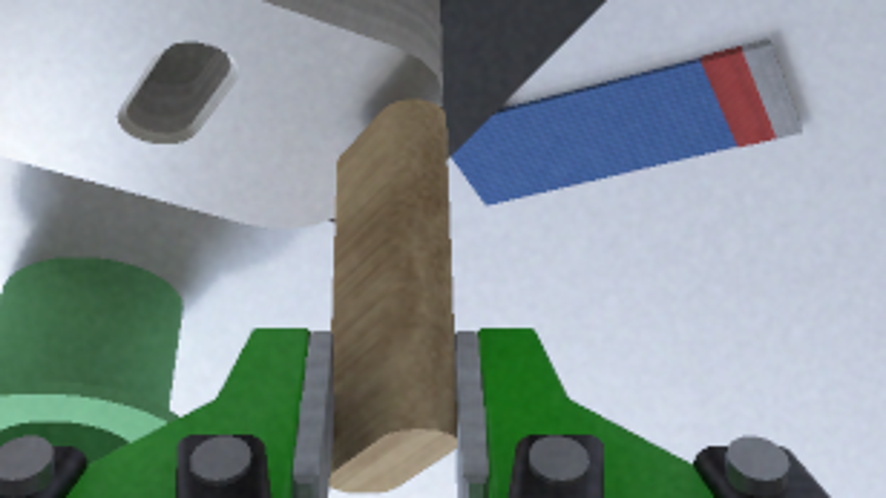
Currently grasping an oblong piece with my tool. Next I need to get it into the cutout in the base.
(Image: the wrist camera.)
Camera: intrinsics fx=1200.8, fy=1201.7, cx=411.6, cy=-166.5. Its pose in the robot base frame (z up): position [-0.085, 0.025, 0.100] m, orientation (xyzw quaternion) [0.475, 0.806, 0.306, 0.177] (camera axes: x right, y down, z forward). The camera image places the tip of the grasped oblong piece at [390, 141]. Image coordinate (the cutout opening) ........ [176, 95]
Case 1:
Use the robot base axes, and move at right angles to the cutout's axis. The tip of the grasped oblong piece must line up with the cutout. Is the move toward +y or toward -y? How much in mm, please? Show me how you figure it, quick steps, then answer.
Move to the right ≈ -23.3 mm, along [-0.37, 0.93, 0.00]
Move further from the camera ≈ -1.3 mm, along [0.93, 0.37, 0.00]
y: -23.3 × 0.93 + -1.3 × 0.37 = -22.2 mm
So: 22.2 mm -y

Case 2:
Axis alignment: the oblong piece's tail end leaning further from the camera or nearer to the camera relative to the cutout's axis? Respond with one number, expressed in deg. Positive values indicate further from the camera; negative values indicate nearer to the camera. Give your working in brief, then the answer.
Tip at [390, 141]
30 mm back along its center line: [390, 434]
If it were straight, that would be at [387, 427]
The difference has a component of 6.8 px further from the camera
At about 4.82 px/mm, that's 6.8 / 4.82 = 1.4 mm
Its tail end leans asin(1.4 / 30) = 3° that way, so its tip points nearer to the camera
So: 3

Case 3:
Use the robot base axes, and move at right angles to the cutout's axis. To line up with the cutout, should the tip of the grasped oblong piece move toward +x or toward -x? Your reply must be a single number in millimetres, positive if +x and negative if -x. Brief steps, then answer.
Move to the right ≈ -23.3 mm, along [-0.37, 0.93, 0.00]
Move further from the camera ≈ -1.3 mm, along [0.93, 0.37, 0.00]
x: -23.3 × -0.37 + -1.3 × 0.93 = 7.4 mm
So: 7.4

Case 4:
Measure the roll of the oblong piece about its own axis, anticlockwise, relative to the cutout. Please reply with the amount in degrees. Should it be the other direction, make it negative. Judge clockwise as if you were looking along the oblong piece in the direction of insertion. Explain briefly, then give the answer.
Across its tip, its midline runs from [360, 133] to [419, 149]
Matched to the cutout, that would run from [361, 133] to [418, 149]
So it's rolled about 1° anticlockwise
So: 1

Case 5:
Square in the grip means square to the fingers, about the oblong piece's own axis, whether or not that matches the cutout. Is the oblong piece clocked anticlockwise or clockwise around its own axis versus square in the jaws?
clockwise

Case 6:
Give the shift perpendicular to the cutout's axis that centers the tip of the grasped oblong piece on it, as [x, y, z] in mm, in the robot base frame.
[7.5, -22.1, 0.0]

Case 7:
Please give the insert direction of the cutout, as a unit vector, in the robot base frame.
[0.00, 0.00, -1.00]

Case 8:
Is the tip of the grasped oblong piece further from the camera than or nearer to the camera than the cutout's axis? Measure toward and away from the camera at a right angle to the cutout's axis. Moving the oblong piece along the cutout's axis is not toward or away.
further

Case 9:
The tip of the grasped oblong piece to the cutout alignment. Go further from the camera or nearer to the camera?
nearer

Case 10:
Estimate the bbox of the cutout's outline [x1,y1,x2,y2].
[125, 48, 230, 139]

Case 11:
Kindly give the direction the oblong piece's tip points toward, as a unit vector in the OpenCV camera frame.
[-0.01, -0.70, 0.72]

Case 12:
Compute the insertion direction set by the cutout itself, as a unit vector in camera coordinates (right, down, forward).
[-0.01, -0.66, 0.75]

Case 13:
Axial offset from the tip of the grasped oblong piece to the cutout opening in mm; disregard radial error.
3.1 mm

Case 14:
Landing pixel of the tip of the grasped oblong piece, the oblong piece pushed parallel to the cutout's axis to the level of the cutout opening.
[390, 117]
